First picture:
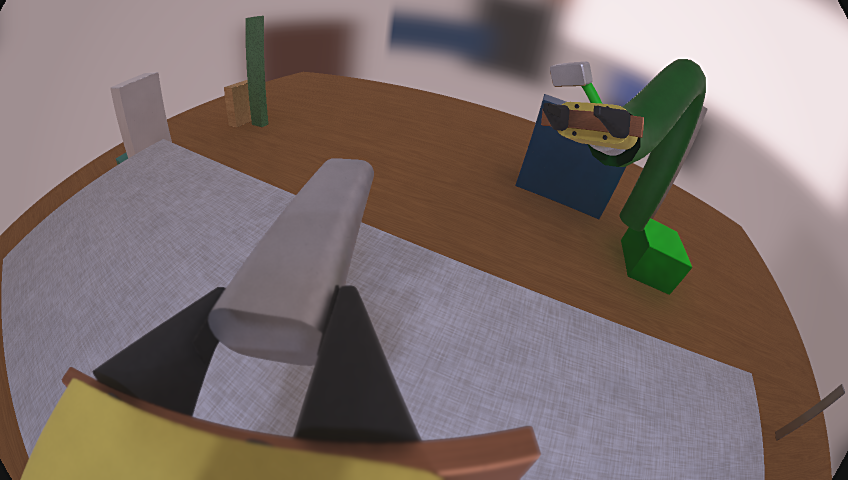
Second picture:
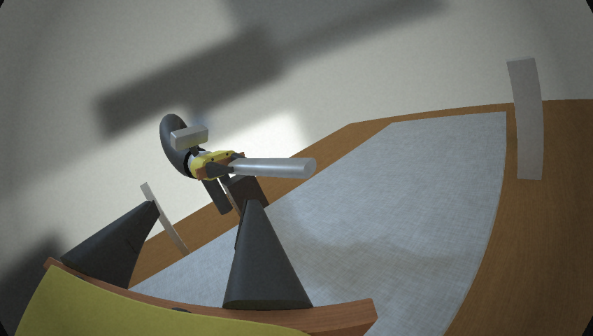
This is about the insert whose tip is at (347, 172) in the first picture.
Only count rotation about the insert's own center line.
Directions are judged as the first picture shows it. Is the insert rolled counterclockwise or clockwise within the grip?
Clockwise
